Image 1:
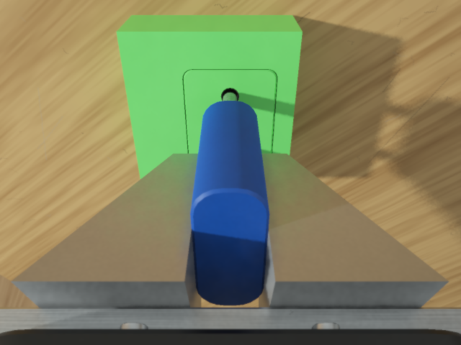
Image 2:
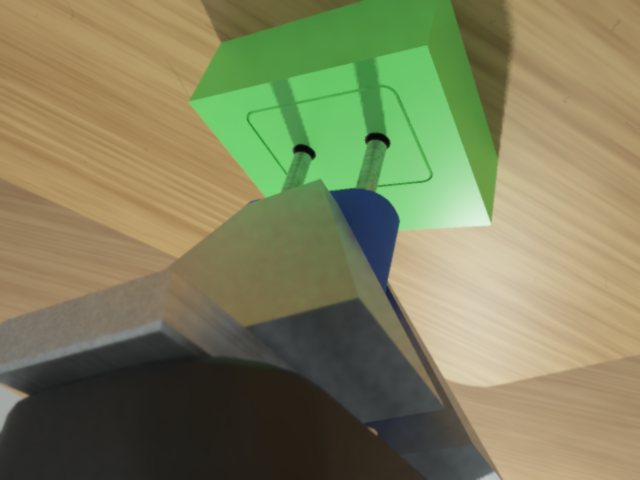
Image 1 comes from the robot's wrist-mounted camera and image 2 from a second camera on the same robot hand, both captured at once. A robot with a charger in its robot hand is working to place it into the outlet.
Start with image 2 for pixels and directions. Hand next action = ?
It's lined up and straight, so push it straight in.
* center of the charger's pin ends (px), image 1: (229, 125)
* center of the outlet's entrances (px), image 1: (230, 123)
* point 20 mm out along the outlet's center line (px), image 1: (230, 154)
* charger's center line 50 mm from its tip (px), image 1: (229, 231)
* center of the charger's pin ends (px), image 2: (338, 151)
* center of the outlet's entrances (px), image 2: (339, 147)
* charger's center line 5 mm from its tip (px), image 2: (333, 167)
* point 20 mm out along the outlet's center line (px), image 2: (317, 217)
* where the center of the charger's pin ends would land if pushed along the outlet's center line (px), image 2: (340, 147)
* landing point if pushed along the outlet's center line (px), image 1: (229, 123)
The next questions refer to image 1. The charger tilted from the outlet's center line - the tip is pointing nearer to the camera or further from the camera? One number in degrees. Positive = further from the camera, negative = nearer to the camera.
-1
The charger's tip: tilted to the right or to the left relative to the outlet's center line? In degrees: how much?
0°
